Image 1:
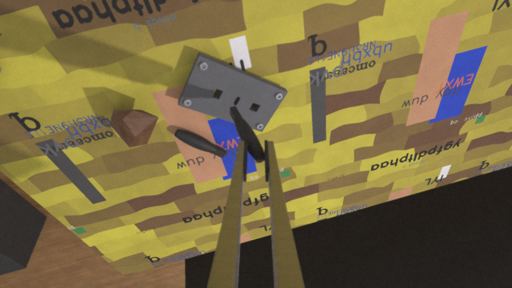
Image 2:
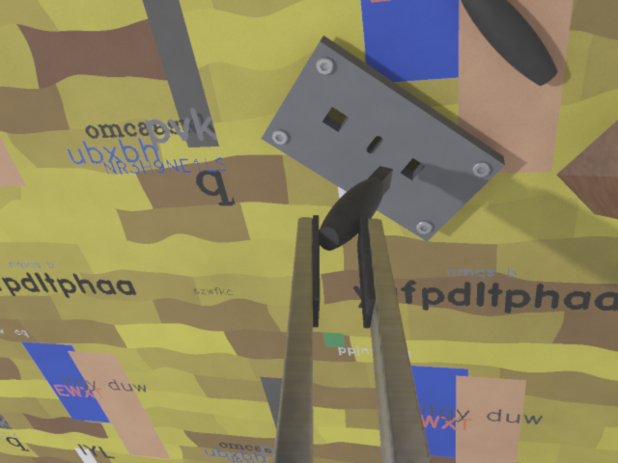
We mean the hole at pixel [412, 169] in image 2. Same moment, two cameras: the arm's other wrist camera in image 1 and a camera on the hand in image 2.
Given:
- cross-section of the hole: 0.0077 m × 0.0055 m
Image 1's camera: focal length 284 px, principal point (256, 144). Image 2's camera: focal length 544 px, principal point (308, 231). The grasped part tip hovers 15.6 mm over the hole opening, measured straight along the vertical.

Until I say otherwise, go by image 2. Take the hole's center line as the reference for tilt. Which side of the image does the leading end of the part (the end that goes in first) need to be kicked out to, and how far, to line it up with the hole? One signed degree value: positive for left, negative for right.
13°
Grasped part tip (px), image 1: (232, 109)
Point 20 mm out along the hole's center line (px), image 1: (220, 108)
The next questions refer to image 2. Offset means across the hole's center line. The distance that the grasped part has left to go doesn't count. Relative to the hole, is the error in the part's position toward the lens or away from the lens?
Toward the lens
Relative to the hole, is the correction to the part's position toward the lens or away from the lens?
Away from the lens
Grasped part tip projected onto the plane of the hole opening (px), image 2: (389, 153)
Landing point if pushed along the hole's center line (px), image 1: (229, 98)
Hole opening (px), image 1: (217, 94)
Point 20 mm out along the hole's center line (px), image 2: (409, 200)
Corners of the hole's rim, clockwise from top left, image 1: (216, 88), (223, 91), (218, 99), (212, 97)
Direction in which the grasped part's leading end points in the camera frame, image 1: [-0.42, -0.71, 0.57]
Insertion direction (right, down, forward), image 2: [0.20, -0.59, 0.78]
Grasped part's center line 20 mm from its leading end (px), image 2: (365, 198)
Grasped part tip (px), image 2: (385, 176)
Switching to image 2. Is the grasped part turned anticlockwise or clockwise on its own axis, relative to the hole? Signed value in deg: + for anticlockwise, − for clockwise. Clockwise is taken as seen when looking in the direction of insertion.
28
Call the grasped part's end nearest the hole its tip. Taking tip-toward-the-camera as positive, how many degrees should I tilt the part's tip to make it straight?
10 degrees
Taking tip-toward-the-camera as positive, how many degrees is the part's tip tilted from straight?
-10 degrees
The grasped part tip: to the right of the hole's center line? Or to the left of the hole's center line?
Left
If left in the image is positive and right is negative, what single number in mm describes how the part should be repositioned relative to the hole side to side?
-8.8 mm
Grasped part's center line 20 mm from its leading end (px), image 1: (243, 128)
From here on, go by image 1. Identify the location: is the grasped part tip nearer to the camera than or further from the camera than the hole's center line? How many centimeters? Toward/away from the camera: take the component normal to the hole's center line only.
Further, 0.62 cm
